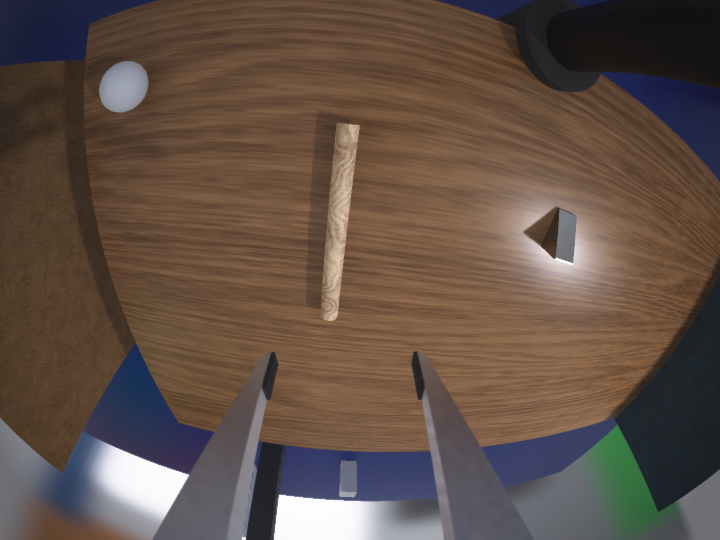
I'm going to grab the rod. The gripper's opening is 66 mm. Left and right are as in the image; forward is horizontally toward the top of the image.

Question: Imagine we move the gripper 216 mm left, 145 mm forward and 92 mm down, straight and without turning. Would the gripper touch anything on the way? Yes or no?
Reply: No

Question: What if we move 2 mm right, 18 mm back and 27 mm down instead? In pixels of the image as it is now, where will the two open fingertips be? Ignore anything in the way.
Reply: [294, 345] and [405, 344]

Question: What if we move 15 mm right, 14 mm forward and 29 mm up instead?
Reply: [293, 389] and [463, 383]

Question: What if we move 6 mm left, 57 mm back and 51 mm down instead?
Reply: [295, 357] and [384, 357]

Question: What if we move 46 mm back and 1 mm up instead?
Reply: [291, 410] and [402, 410]
